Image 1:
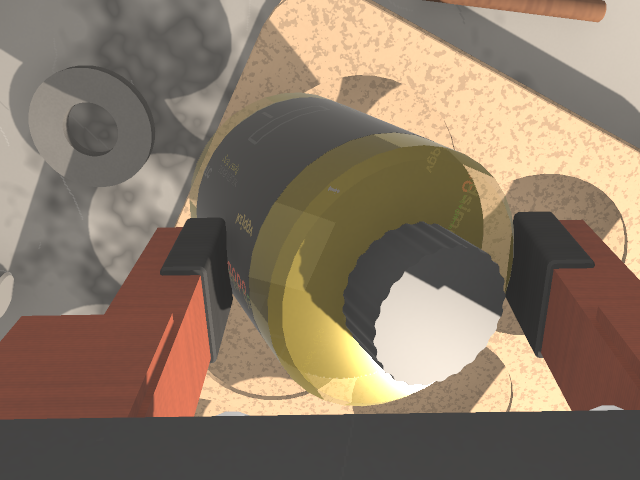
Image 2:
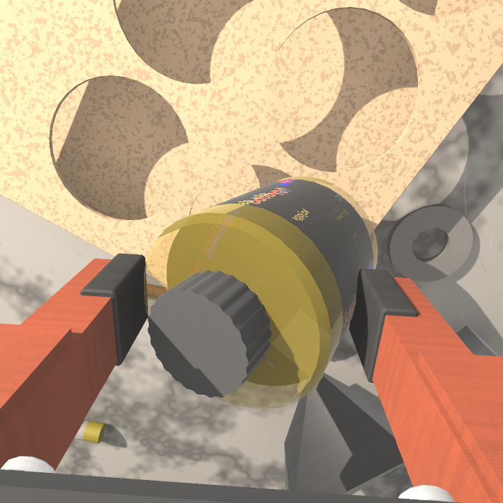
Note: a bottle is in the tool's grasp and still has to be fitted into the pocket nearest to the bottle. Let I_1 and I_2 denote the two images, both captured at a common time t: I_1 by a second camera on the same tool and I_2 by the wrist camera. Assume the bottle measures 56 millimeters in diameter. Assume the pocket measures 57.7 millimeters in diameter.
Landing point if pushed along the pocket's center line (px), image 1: (291,175)
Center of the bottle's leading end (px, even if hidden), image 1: (288,193)
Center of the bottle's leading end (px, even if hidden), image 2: (304,247)
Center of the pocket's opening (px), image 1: (359,173)
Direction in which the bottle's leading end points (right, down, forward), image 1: [-0.42, -0.36, 0.83]
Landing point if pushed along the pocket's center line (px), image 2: (301,234)
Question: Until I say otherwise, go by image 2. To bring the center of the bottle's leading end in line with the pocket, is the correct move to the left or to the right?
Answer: Left
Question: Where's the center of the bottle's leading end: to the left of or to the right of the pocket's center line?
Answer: Right
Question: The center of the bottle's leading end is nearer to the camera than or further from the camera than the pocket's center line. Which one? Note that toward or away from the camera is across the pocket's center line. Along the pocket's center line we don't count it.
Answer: Further
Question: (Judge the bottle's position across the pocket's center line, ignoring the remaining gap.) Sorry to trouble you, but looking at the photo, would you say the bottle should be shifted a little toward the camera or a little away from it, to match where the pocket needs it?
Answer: toward
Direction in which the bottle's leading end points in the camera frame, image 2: [0.46, -0.32, 0.83]
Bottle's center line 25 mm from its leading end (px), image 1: (325,224)
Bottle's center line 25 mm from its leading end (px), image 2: (279,269)
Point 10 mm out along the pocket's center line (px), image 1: (361,184)
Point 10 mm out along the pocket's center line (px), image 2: (253,240)
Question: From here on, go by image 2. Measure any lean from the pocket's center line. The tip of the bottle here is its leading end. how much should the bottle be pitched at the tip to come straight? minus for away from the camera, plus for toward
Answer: +3°
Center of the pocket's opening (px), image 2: (253,232)
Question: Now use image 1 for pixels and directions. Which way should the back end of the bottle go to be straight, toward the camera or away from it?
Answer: Away from the camera, by 2°.
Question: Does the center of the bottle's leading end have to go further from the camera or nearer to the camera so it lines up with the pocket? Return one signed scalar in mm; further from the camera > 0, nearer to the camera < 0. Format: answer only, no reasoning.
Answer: -1
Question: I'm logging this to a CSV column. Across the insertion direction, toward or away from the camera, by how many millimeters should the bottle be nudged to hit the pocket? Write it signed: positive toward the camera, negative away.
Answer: 1
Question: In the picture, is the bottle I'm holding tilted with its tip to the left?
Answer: Yes
